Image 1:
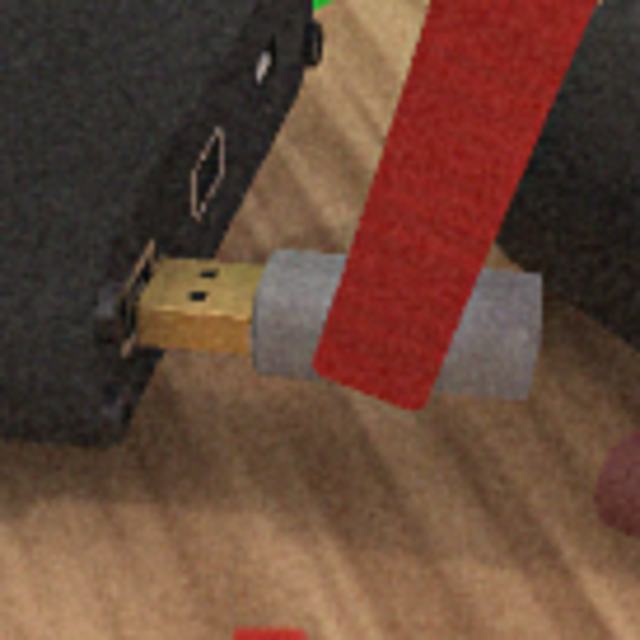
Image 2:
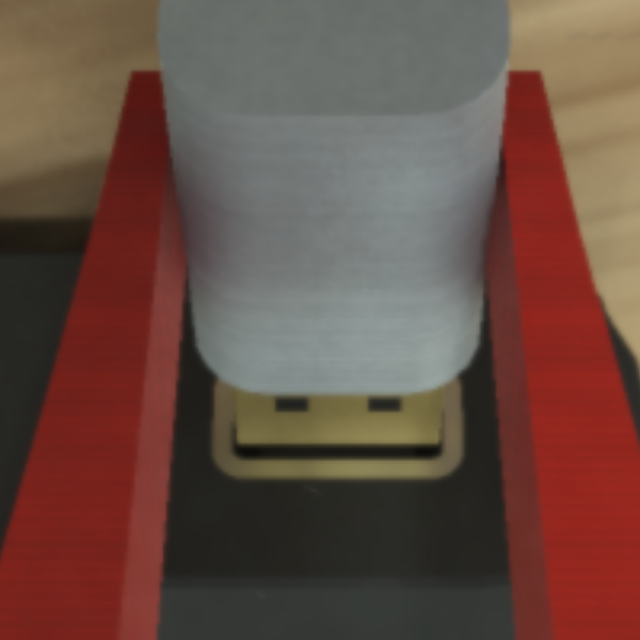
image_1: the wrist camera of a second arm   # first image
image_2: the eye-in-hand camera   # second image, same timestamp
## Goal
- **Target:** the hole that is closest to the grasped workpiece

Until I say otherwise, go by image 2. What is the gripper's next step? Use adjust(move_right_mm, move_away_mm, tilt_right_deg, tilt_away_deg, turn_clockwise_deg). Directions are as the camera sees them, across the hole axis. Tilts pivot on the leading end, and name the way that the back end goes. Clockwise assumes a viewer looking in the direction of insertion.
adjust(0.0, -0.1, 0, 0, 0)
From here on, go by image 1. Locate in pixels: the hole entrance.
(138,298)
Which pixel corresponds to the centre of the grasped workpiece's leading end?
(148,300)
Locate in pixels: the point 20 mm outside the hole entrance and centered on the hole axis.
(332,316)
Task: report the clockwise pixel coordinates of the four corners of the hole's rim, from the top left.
(151,249), (153,295), (124,348), (122,301)
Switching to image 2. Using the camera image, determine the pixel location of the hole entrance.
(337,419)
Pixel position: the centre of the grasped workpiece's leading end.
(338,411)
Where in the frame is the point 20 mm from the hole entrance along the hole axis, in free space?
(338,256)
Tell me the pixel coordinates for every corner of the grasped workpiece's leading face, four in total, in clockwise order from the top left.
(239,377), (437,376), (439,445), (237,446)
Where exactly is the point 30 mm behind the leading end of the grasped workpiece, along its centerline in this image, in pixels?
(335,139)
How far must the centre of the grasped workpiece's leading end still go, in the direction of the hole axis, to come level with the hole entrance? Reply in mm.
1.1 mm
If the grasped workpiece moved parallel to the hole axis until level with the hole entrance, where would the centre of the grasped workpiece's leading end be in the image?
(338,418)
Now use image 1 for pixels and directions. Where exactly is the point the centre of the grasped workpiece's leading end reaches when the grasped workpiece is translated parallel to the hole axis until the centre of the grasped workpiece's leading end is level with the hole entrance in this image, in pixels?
(138,299)
